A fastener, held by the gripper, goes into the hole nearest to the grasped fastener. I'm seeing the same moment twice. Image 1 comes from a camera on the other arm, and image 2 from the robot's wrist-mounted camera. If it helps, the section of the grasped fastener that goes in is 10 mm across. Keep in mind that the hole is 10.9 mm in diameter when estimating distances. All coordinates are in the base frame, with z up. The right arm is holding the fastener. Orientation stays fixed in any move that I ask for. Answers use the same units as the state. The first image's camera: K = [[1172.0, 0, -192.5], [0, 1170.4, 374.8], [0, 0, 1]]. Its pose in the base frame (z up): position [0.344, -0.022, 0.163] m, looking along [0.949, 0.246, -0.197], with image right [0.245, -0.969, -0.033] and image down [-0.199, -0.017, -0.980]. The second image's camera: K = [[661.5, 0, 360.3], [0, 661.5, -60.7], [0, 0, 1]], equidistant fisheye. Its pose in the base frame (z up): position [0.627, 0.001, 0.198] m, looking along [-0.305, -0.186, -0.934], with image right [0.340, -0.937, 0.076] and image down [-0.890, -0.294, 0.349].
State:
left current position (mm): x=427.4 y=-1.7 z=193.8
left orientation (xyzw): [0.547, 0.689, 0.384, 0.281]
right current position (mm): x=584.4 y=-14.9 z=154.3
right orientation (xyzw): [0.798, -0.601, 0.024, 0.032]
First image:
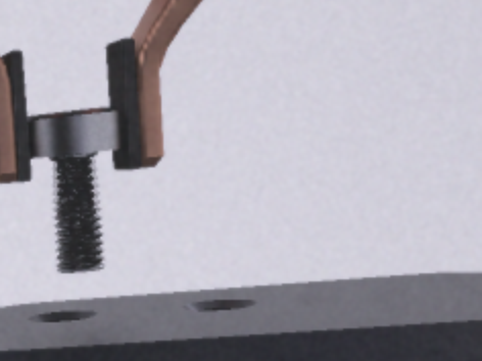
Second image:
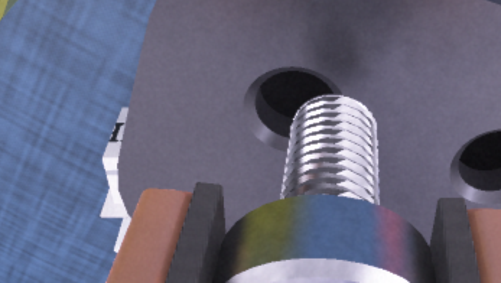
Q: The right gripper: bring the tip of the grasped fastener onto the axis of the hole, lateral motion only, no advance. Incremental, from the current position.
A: x=-5.2 y=3.9 z=-0.3

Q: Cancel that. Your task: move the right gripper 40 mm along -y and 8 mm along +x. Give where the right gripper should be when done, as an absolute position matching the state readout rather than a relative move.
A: x=592.4 y=-54.9 z=154.3
